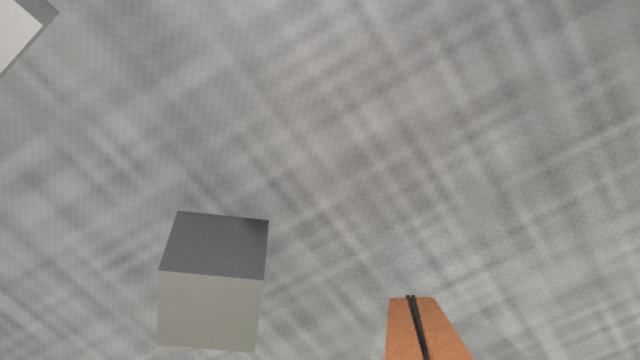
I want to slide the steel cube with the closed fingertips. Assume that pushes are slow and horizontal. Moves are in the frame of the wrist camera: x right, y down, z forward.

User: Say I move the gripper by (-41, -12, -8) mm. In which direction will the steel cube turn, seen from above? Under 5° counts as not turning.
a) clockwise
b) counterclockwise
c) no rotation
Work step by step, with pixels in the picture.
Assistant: The push goes from (409, 308) to (226, 262).
In the picture, it goes mostly left.
The center of mass is at (215, 280). Projected to the push's height, it's at (213, 290).
The push's line passes above the center of mass.
Pushing left, above the center of mass, turns it counterclockwise.
Answer: b
